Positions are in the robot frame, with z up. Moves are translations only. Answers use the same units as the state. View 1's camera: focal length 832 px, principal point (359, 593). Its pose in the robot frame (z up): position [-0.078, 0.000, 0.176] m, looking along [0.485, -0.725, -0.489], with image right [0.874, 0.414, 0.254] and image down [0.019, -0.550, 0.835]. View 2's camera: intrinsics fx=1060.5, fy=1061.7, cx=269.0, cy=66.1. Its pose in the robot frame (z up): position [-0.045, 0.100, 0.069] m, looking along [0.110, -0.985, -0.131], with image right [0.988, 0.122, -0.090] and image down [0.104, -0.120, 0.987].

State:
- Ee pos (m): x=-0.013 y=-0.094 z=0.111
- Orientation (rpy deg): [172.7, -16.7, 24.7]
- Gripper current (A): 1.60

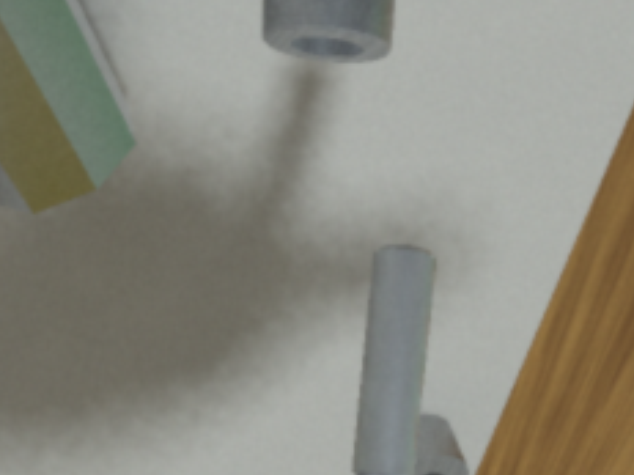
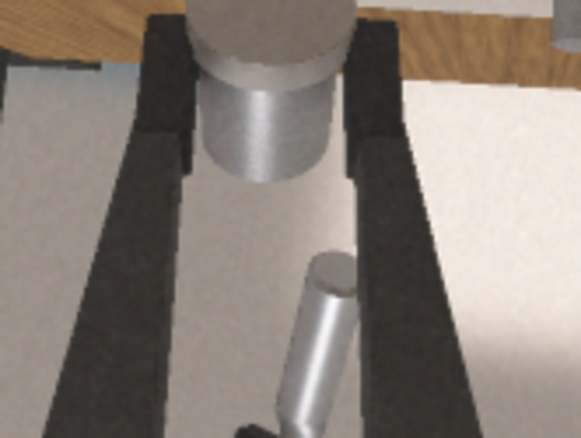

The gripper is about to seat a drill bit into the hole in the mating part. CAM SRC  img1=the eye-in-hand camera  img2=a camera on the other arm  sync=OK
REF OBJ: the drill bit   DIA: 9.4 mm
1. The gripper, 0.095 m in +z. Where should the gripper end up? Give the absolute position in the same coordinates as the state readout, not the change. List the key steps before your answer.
Now at x=-0.013 y=-0.094 z=0.111
Move by x=0.000 y=0.000 z=0.095
x: -0.013 + 0.000 = -0.013
y: -0.094 + 0.000 = -0.094
z: 0.111 + 0.095 = 0.206
Final answer: x=-0.013 y=-0.094 z=0.206
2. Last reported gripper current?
1.60 A
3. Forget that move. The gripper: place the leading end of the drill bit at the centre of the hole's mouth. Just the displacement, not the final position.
x=-0.015 y=0.015 z=-0.018
